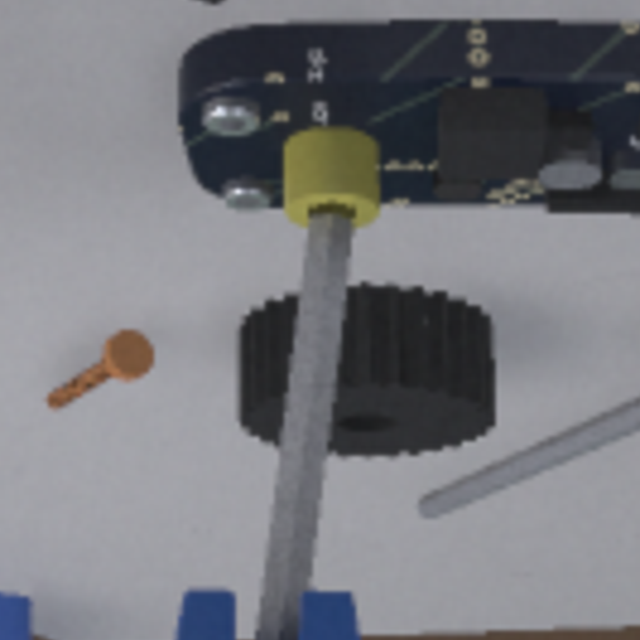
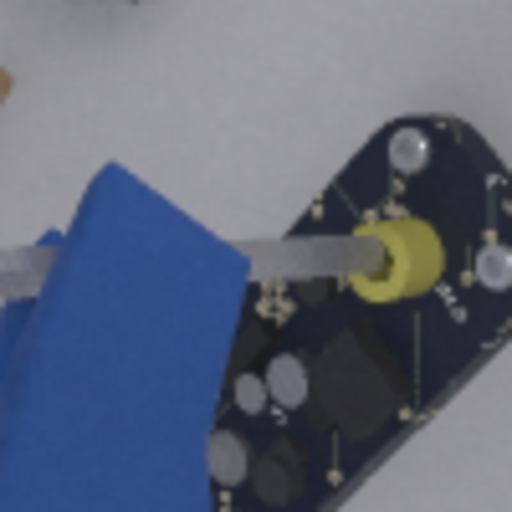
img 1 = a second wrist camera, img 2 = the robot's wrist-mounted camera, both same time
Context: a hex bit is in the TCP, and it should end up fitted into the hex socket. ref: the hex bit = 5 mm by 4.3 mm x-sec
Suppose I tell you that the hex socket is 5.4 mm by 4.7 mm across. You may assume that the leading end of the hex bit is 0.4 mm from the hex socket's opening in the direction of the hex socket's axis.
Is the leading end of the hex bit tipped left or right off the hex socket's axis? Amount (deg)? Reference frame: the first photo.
Right, 7 degrees
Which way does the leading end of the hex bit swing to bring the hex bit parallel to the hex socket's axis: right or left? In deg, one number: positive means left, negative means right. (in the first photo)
7
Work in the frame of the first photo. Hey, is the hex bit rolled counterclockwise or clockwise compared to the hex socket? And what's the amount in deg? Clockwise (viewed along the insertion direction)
Hard to tell from this view: probably between 30 degrees clockwise and 1 degree clockwise. I'd look again from closer, or from another side.
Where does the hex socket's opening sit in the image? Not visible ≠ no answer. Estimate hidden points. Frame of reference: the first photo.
[332, 212]
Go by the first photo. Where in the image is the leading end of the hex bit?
[331, 221]
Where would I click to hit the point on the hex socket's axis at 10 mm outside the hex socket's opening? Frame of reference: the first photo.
[333, 308]
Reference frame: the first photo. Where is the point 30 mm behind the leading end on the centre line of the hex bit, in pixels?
[295, 516]
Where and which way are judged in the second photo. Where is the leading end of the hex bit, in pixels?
[368, 254]
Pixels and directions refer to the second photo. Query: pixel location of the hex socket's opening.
[376, 262]
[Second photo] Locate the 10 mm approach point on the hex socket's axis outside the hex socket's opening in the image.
[323, 271]
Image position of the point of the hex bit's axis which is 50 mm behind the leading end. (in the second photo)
[92, 269]
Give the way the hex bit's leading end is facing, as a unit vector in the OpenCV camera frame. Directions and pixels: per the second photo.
[0.37, 0.07, 0.92]
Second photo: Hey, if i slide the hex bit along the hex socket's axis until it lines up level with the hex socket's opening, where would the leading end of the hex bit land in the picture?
[370, 253]
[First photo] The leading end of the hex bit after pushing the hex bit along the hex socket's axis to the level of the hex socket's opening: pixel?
[331, 217]
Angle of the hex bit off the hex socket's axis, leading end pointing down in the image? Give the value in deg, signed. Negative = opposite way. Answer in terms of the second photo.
3
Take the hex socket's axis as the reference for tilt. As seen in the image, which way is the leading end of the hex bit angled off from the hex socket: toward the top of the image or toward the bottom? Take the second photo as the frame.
bottom
